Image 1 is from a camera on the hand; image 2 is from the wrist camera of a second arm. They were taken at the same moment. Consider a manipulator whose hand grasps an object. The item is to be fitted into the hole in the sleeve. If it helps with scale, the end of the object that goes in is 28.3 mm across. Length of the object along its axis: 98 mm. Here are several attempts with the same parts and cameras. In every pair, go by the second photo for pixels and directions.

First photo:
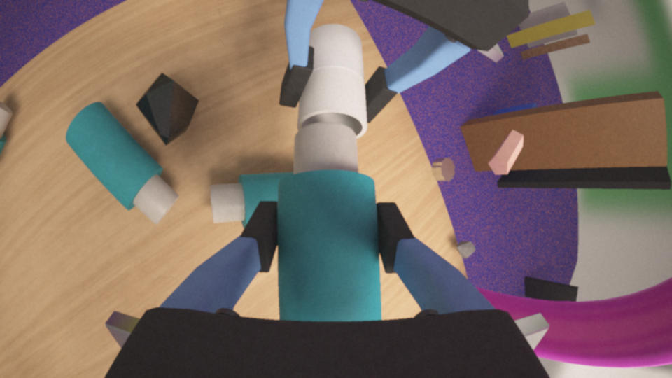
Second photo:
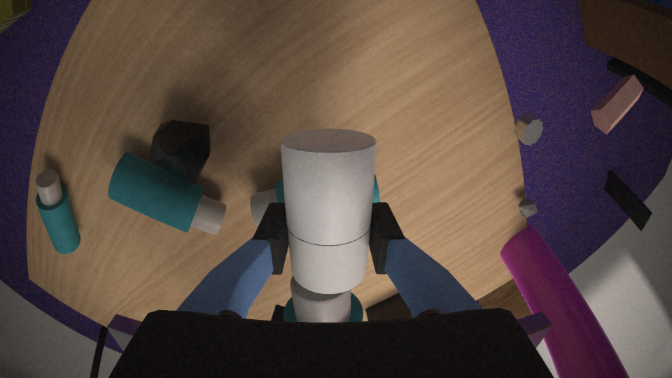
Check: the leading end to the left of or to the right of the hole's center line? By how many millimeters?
Left, 4.1 mm

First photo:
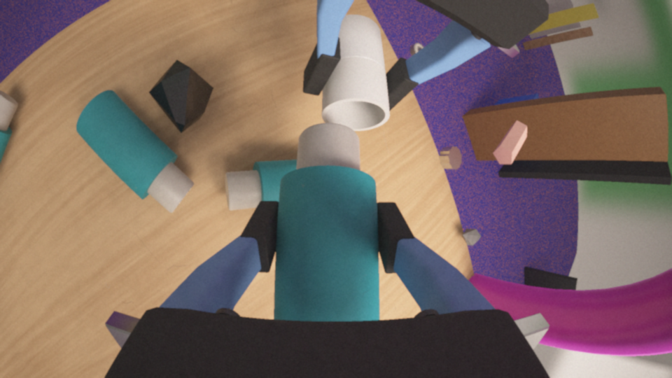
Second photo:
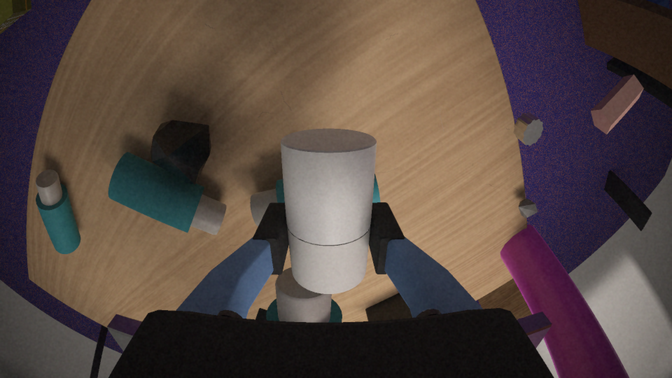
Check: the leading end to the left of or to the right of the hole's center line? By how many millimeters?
Left, 12.1 mm

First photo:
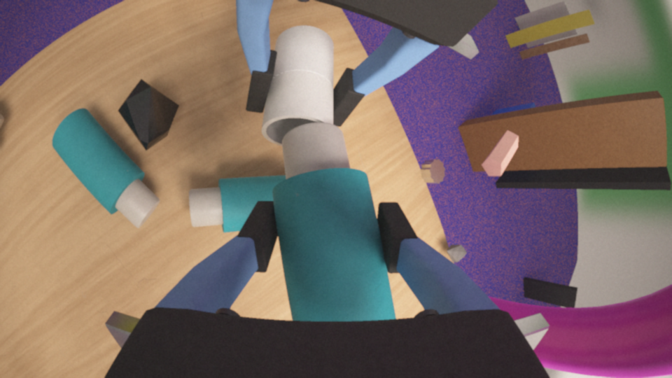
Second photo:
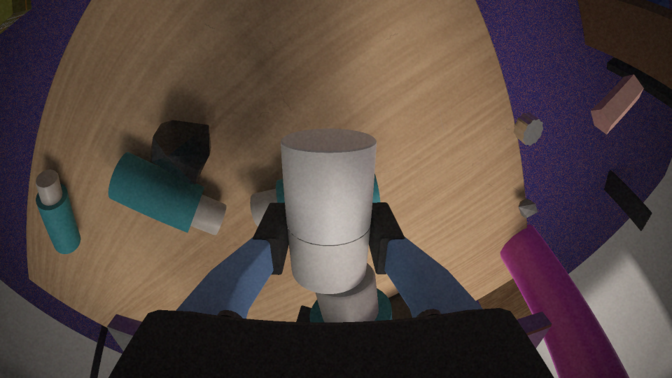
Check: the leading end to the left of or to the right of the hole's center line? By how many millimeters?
Right, 6.6 mm

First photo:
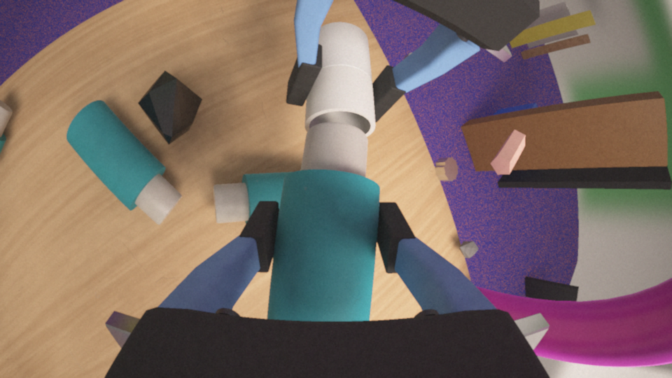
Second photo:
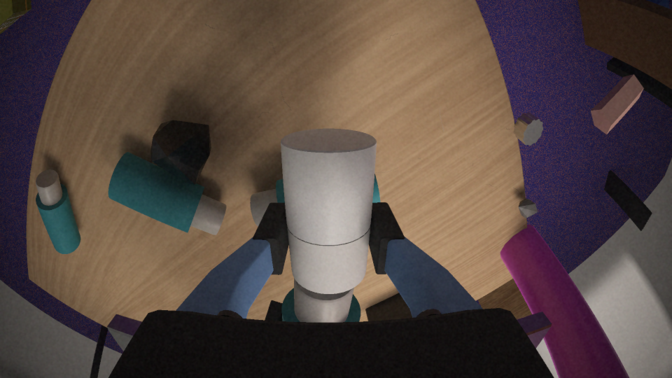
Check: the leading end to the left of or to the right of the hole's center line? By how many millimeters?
Left, 1.9 mm

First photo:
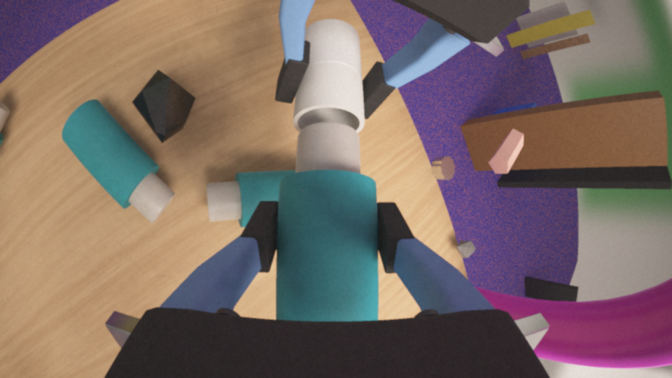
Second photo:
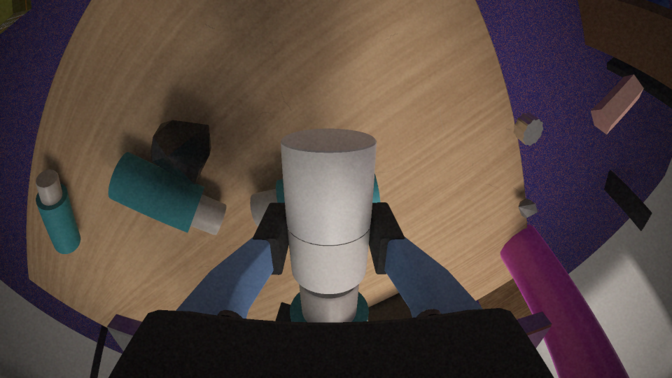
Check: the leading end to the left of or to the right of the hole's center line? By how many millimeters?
0.0 mm

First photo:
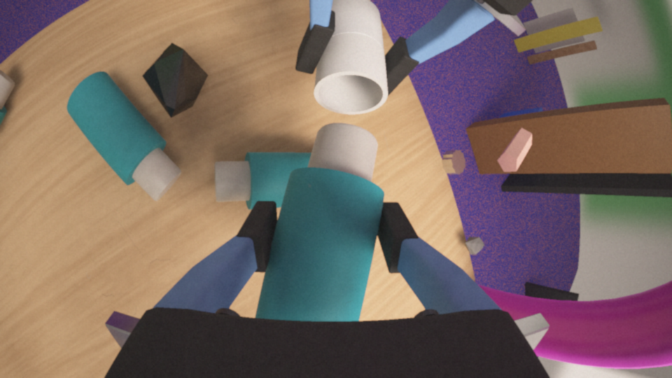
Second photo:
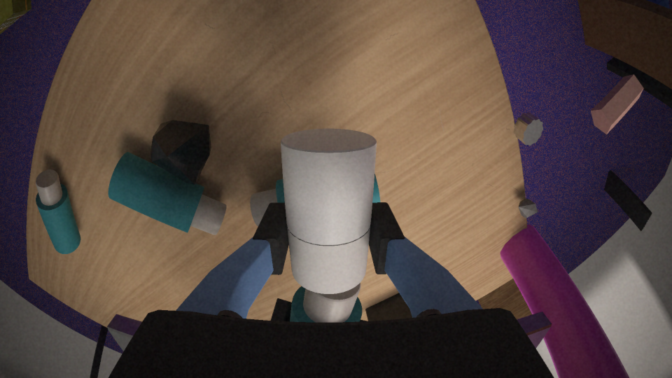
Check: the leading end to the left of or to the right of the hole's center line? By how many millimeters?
Right, 2.8 mm
